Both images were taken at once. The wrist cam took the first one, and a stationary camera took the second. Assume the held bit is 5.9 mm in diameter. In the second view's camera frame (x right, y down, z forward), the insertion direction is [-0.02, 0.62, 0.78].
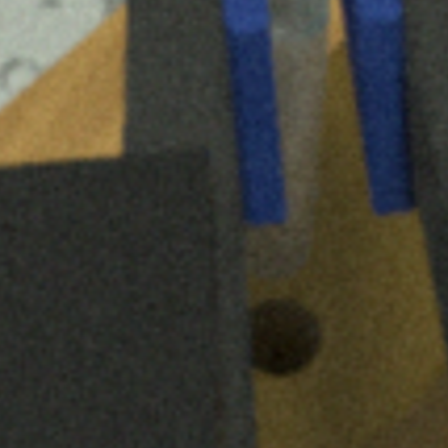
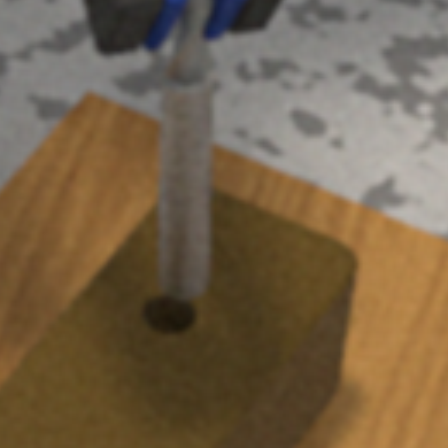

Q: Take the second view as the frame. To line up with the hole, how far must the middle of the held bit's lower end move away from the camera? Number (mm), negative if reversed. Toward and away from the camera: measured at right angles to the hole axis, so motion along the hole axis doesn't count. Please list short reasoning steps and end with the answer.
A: The second view: bottom at x=183, y=284, hole at x=169, y=314
The first view: bottom at x=272, y=248, hole at x=279, y=336
Let g be the gap along the axis, d the offset away from the second view's camera, and s the offset to the right in the second view
s ≈ 1.3 mm
In the second view it looks 3.5 mm out along the axis: 0.72 g + 0.7 d = 3.5
In the first view it looks 6.6 mm out along the axis: 0.45 g - 0.83 d + 0.32 s = 6.6
Solving: g = 7.9 mm, d = -3.2 mm
=> 3.2
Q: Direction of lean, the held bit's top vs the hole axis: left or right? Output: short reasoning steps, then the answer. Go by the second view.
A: Bottom at x=183, y=284
30 mm back along its center line: x=187, y=91
If it were straight, that would be at x=203, y=87
The difference has a component of 15.3 px left
At about 9.08 px/mm, that's 15.3 / 9.08 = 1.7 mm
Its top leans asin(1.7 / 30) = 3° that way, so its bottom points right
=> left
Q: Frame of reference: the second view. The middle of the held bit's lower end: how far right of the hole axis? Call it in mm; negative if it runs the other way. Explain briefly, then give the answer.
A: Bottom at x=183, y=284, hole at x=169, y=314
Gap along the axis ≈ 7.9 mm
Pushed straight in, it lands at x=178, y=333
Its miss has a component of 11.1 px right
Scale that way ≈ 8.41 px/mm
Offset = 11.1 / 8.41 = 1.3 mm
=> 1.3
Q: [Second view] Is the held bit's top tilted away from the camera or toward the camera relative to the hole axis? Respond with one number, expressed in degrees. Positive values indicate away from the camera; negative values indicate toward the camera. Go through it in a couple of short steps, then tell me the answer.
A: Bottom at x=183, y=284
30 mm back along its center line: x=187, y=91
If it were straight, that would be at x=203, y=87
The difference has a component of 4.5 px toward the camera
At about 6.02 px/mm, that's 4.5 / 6.02 = 0.7 mm
Its top leans asin(0.7 / 30) = 1° that way, so its bottom points away from the camera
=> -1
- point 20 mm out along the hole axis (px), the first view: x=271, y=206
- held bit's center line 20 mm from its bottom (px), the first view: x=281, y=106
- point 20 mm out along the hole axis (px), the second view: x=181, y=188
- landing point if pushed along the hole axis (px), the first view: x=275, y=298
